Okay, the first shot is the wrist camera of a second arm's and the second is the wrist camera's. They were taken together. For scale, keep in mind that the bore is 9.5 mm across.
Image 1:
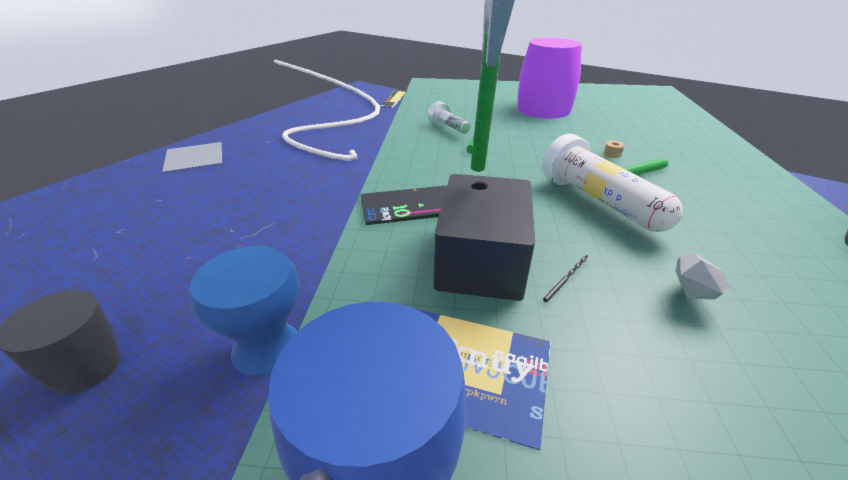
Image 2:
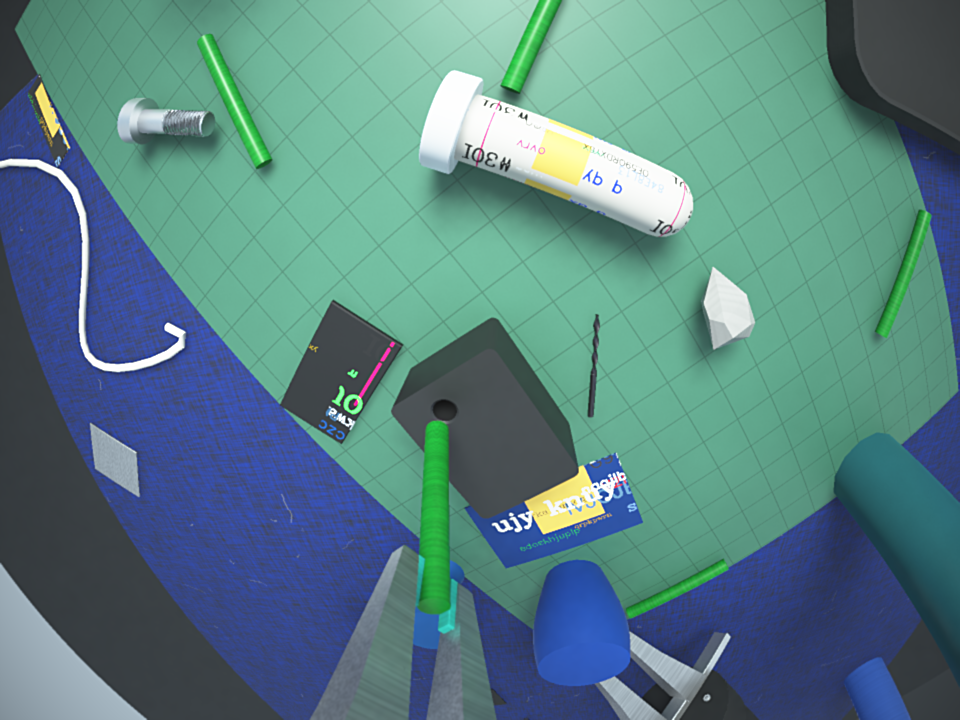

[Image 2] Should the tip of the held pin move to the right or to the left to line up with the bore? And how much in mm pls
0.9 mm right
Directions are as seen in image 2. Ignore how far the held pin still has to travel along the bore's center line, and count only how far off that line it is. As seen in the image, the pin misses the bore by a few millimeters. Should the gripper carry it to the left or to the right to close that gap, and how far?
To the right, 0.9 mm
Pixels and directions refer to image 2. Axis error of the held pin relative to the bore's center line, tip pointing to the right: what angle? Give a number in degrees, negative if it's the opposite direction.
-8
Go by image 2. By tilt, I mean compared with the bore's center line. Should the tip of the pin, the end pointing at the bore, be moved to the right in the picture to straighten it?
Yes
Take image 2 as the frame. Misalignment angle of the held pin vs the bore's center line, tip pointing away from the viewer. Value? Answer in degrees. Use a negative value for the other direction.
-5
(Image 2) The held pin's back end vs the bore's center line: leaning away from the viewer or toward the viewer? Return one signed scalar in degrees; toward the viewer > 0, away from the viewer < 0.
-5
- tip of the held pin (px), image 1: (477, 167)
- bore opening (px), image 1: (478, 185)
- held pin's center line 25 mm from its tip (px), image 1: (482, 128)
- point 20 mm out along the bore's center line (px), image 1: (481, 154)
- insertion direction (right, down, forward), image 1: [0.00, 0.81, 0.59]
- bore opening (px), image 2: (444, 411)
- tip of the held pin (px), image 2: (437, 429)
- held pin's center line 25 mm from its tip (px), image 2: (435, 477)
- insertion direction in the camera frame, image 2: [0.05, -0.39, 0.92]
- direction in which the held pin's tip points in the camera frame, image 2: [-0.06, -0.49, 0.87]
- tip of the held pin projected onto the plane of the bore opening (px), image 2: (441, 414)
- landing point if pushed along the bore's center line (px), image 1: (476, 185)
